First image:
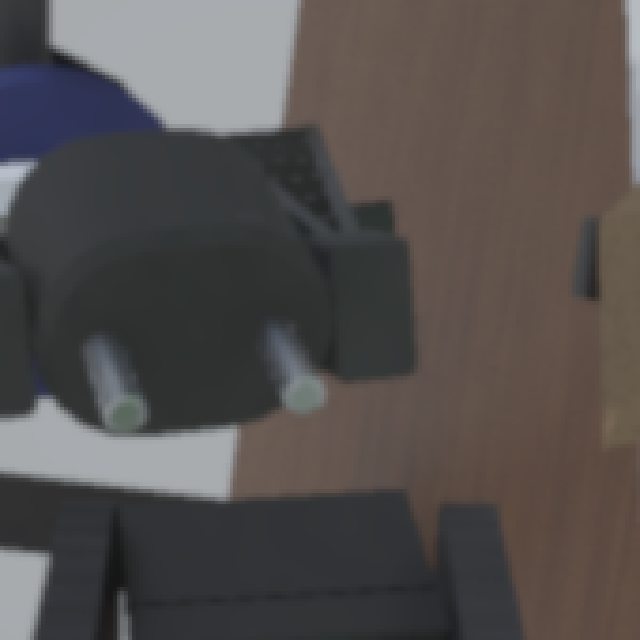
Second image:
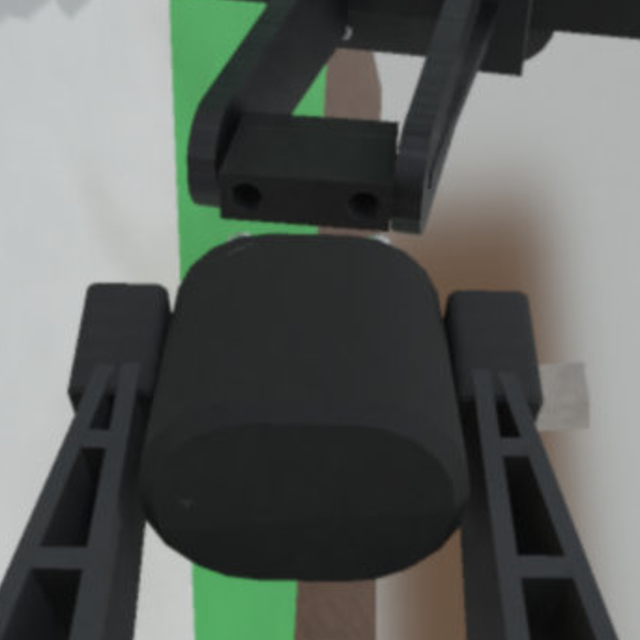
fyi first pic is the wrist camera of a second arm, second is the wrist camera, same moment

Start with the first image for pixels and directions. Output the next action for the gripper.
Swing the held power adapter's tail end 6° right, pivoting on its tip. Shift the held power adapter 2 mm right and 4 mm away from the camera. Then push it straight in.
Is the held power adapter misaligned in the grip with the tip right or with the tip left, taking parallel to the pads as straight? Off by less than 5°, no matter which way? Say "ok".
ok
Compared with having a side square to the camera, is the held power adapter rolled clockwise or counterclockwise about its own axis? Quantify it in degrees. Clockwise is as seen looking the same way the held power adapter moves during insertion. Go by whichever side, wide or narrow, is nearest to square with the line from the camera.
counterclockwise, 19°
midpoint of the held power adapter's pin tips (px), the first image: (216, 407)
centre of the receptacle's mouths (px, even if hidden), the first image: (263, 535)
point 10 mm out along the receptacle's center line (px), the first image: (253, 482)
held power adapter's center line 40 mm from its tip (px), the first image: (151, 251)
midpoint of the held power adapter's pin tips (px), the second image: (309, 244)
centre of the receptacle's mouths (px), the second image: (304, 202)
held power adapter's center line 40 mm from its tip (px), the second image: (304, 443)
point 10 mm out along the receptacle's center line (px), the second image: (296, 235)
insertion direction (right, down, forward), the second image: [0.11, -0.50, 0.86]
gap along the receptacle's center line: 19 mm
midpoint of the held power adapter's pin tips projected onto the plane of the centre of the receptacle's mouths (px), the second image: (323, 181)
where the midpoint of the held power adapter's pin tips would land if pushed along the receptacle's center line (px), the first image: (233, 500)
